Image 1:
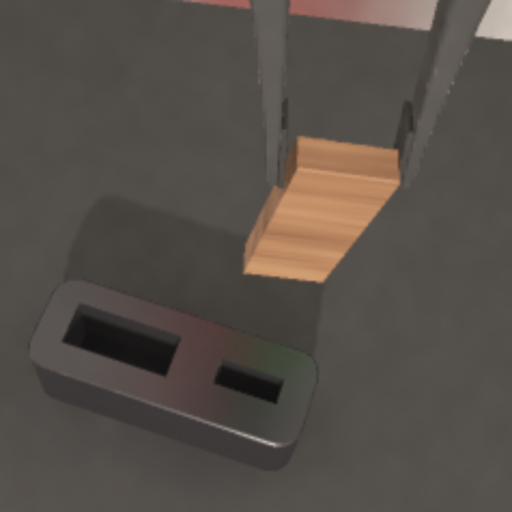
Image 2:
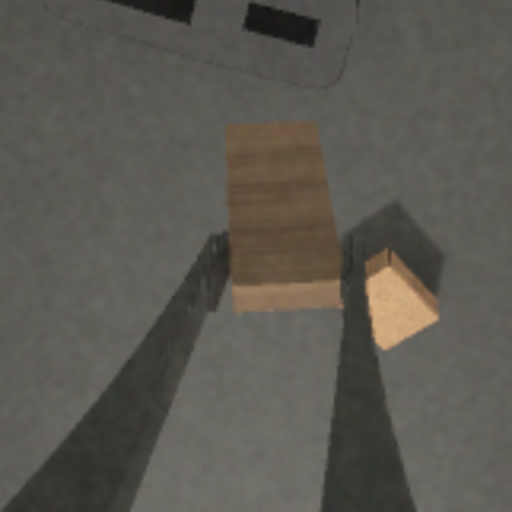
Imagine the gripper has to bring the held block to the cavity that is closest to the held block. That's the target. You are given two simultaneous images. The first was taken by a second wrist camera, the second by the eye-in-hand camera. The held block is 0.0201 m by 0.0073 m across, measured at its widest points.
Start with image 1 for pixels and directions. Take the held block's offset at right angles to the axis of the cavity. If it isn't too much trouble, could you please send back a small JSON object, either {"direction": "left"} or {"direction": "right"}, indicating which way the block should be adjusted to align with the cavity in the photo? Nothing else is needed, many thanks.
{"direction": "left"}
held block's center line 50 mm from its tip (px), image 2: (287, 279)
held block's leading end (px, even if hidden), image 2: (271, 135)
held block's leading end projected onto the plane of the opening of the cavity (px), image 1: (256, 381)
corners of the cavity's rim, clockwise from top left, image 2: (249, 1), (321, 20), (313, 48), (242, 29)
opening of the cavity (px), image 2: (281, 24)

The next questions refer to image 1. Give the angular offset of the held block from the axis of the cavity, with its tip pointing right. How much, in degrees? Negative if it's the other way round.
-8

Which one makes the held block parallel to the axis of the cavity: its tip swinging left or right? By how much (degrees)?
right, 8°
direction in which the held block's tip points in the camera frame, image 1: [-0.15, 0.32, 0.94]
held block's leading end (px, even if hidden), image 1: (283, 264)
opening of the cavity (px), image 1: (248, 381)

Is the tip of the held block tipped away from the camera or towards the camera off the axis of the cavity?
away

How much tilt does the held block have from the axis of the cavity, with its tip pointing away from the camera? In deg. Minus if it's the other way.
6
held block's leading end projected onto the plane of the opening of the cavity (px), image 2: (289, 24)
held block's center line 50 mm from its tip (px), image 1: (342, 170)

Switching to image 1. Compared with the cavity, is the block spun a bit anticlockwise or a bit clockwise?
anticlockwise
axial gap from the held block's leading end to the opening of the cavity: 78.3 mm
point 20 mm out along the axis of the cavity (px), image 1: (254, 357)
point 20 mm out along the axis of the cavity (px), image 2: (277, 47)
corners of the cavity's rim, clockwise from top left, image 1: (221, 358), (284, 379), (276, 404), (213, 383)
